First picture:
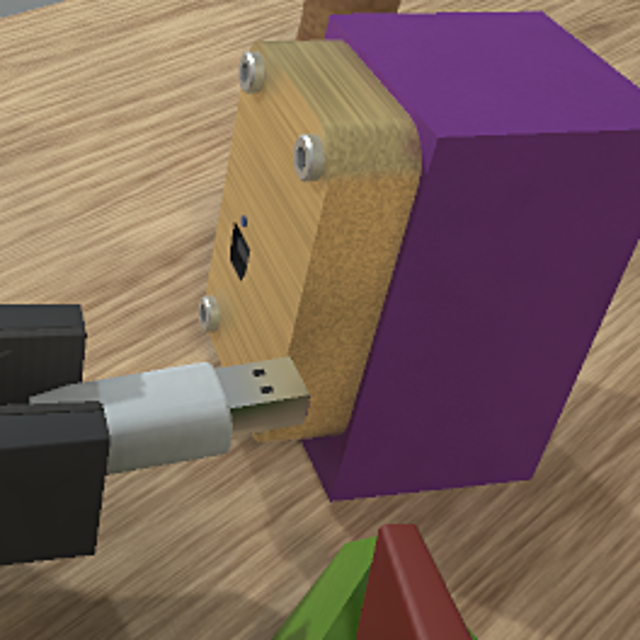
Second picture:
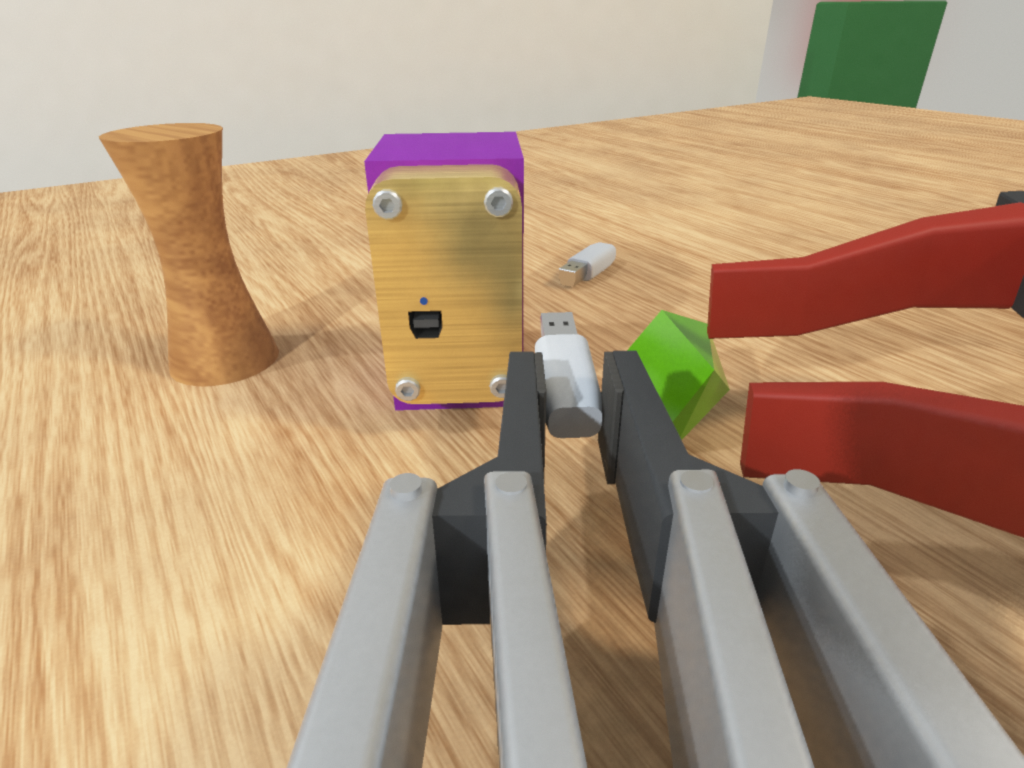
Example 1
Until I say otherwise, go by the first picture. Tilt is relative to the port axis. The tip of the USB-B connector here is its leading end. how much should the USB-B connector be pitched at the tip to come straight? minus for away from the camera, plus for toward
-4°
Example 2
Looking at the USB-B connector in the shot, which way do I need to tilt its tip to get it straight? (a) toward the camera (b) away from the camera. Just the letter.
b
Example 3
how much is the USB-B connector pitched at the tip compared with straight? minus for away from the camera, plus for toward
+4°
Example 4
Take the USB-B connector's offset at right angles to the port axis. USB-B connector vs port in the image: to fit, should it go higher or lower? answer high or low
high
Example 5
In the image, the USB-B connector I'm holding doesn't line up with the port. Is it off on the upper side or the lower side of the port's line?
lower
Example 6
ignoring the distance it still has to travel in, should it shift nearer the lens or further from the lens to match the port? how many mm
further from the lens, 25.0 mm
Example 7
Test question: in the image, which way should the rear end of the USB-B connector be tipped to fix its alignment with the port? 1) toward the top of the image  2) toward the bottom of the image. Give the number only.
1
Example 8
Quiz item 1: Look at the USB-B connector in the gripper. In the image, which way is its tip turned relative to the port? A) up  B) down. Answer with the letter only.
A
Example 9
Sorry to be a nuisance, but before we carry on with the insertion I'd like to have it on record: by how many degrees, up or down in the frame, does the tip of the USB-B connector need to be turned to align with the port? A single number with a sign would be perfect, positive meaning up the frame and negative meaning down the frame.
-5°
